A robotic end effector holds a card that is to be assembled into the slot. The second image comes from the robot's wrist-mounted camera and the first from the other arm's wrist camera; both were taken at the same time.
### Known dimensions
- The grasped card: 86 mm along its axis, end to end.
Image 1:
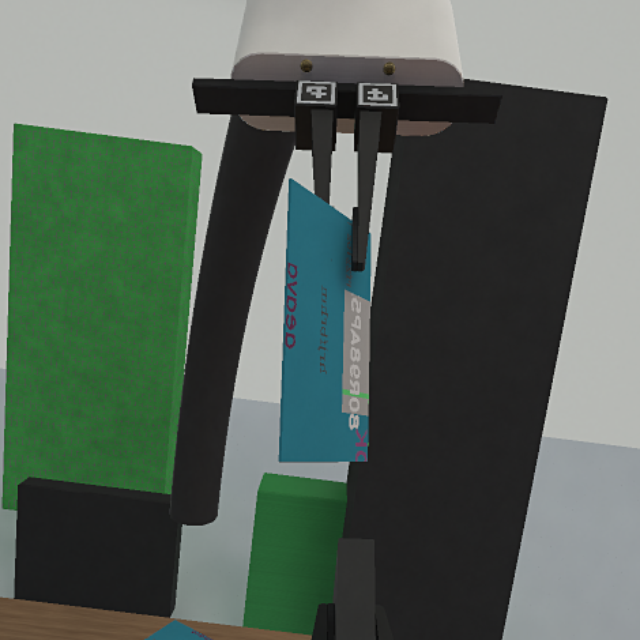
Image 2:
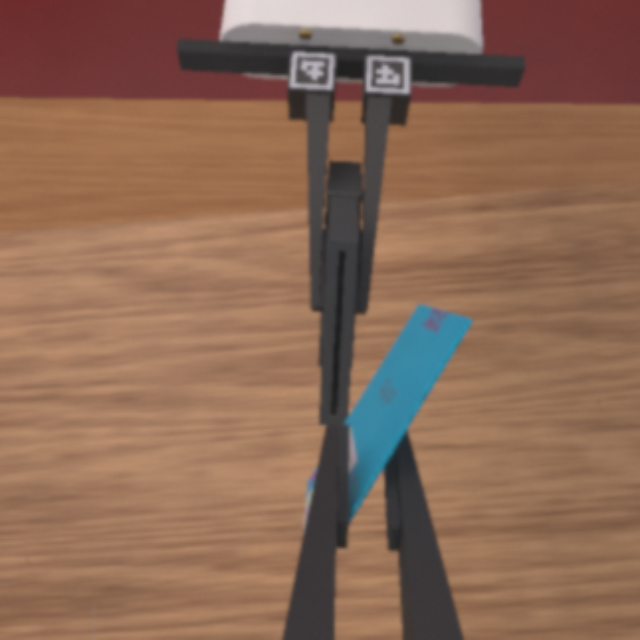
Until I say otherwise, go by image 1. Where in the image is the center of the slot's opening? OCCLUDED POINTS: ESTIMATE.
(350, 571)
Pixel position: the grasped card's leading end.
(328, 461)
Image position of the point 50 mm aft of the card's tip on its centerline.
(332, 311)
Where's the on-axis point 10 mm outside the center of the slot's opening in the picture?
(351, 538)
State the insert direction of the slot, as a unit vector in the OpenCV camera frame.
[-0.03, 0.83, -0.56]
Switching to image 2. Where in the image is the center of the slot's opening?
(337, 335)
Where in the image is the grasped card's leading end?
(365, 391)
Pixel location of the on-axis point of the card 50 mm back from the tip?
(376, 421)
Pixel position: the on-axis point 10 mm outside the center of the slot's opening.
(337, 353)
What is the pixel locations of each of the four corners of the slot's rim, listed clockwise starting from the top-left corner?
(339, 252), (345, 252), (336, 415), (330, 414)
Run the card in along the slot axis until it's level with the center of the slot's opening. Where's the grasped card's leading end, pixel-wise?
(364, 327)
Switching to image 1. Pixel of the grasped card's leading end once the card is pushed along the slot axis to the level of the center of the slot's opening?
(324, 567)
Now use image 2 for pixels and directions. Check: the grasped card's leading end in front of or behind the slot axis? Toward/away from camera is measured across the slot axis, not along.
In front
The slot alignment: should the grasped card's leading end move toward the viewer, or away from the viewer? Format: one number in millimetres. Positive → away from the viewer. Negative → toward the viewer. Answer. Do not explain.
2.7
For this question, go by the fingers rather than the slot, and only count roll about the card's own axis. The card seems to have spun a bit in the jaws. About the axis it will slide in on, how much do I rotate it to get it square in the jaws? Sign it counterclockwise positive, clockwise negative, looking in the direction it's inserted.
31°
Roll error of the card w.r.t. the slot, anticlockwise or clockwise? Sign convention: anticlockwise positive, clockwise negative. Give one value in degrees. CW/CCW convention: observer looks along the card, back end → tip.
-31
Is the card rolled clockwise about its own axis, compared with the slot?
Yes
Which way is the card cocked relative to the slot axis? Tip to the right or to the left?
Left
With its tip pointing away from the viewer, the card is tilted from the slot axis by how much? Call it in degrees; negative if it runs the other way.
26
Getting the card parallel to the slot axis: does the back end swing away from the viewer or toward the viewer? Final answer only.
Away
